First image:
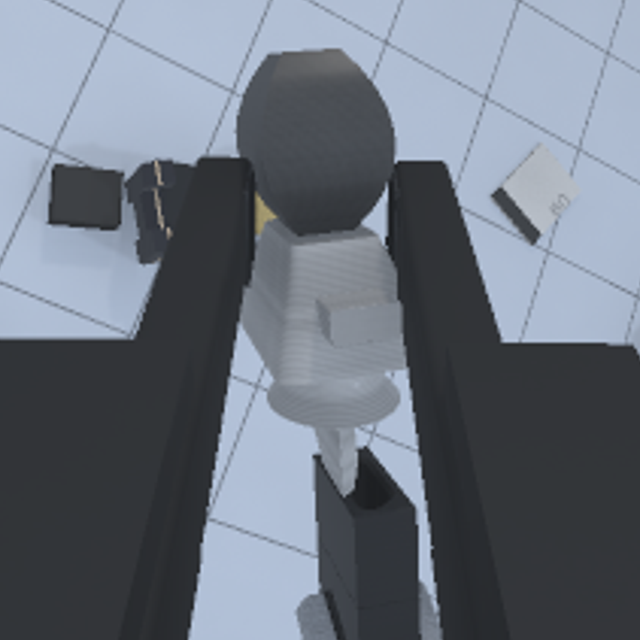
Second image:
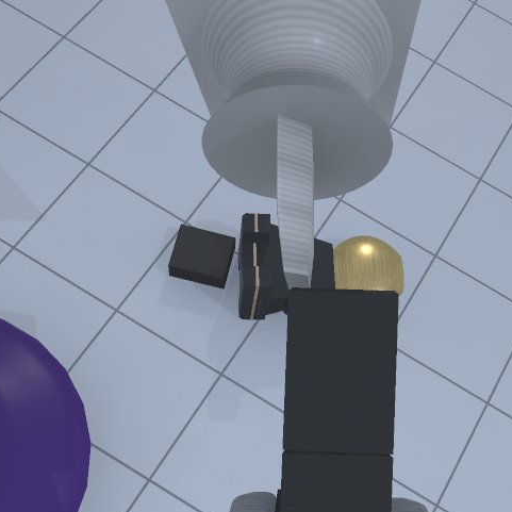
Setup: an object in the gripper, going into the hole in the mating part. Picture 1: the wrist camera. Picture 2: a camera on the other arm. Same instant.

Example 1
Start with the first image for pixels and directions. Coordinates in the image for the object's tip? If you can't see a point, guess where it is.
[339, 477]
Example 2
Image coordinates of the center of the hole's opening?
[361, 478]
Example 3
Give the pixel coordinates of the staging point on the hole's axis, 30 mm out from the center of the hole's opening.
[355, 322]
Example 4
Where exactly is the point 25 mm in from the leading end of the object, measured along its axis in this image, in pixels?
[328, 345]
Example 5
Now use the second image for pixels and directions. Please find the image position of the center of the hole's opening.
[337, 309]
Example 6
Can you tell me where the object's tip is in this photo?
[298, 284]
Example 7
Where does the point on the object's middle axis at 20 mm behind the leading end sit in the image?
[297, 124]
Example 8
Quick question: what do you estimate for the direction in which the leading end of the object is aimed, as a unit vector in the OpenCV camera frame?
[0.00, 1.00, -0.03]
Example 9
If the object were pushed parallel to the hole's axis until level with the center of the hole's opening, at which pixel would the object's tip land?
[297, 303]
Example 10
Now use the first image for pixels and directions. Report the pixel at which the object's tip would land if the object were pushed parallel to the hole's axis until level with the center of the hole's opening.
[340, 489]
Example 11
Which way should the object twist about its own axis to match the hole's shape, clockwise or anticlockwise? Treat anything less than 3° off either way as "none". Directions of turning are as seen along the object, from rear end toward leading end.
none
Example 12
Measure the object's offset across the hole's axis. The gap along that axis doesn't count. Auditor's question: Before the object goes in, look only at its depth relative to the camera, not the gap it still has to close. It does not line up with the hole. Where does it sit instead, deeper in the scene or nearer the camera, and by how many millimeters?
Nearer the camera, 4.7 mm
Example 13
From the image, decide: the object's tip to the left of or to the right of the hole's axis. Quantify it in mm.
left, 4.0 mm
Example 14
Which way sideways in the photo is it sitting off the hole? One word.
left
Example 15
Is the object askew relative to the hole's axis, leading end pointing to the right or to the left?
right
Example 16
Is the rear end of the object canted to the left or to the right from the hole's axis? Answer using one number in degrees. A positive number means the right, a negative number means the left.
-2
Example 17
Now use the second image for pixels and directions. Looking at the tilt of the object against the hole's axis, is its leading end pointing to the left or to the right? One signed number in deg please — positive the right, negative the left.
2
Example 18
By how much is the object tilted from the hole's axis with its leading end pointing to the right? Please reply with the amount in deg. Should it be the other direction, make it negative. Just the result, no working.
2
